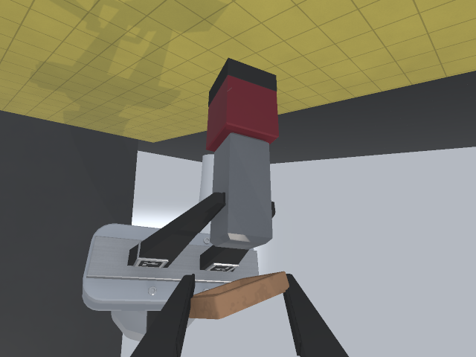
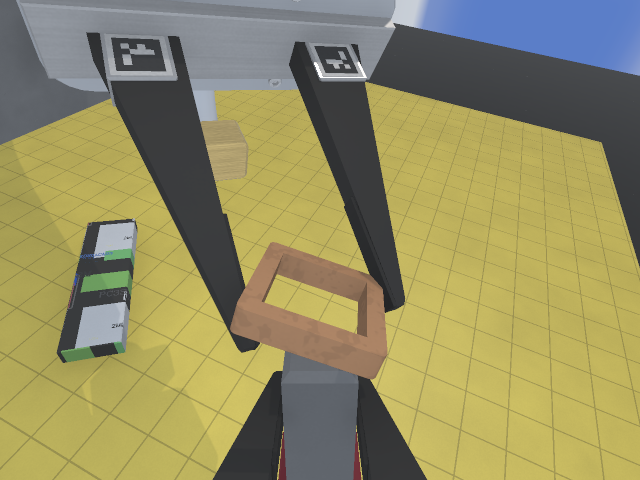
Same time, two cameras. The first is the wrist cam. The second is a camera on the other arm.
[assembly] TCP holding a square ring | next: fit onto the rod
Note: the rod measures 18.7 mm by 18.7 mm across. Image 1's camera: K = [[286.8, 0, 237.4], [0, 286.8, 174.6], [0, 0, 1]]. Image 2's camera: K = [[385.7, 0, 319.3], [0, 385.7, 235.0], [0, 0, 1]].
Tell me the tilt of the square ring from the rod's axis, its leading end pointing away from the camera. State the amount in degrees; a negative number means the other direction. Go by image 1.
-8

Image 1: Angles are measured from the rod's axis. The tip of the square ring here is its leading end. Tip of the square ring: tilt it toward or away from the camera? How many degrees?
Away, 8°

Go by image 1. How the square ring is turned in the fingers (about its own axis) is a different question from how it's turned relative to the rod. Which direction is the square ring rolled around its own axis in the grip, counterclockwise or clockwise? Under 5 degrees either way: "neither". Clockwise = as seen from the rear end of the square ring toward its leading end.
Clockwise

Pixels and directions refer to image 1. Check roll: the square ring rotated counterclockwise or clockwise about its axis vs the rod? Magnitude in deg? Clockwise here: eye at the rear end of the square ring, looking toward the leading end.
Clockwise, 7 degrees

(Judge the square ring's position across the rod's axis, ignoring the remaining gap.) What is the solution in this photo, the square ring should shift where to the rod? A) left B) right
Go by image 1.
B

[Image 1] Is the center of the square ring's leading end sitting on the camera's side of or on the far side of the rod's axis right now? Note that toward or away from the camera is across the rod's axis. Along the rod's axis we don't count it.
Far side

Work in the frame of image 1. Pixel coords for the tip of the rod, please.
(240, 245)

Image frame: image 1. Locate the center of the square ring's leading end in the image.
(230, 285)

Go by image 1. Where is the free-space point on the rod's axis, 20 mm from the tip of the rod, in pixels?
(239, 300)

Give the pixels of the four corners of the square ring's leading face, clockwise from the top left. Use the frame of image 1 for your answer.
(178, 299), (242, 278), (286, 270), (214, 296)

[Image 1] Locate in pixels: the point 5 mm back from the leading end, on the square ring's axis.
(234, 299)

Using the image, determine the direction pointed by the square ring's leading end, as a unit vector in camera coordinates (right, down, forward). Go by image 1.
[-0.26, -0.93, 0.26]

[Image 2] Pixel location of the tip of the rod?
(319, 350)

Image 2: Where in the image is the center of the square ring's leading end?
(312, 312)

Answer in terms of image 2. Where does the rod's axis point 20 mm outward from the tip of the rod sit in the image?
(319, 284)

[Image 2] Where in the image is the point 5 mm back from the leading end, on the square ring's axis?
(318, 295)

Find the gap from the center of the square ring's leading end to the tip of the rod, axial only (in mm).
14.7 mm

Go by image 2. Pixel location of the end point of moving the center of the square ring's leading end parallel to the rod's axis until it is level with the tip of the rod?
(312, 361)

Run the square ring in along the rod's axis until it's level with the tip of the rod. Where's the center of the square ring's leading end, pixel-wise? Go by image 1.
(231, 246)

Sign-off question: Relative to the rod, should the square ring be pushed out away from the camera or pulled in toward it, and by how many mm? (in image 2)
Out away from the camera, 4.0 mm

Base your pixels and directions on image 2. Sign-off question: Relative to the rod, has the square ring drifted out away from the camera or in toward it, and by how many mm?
In toward the camera, 4.0 mm
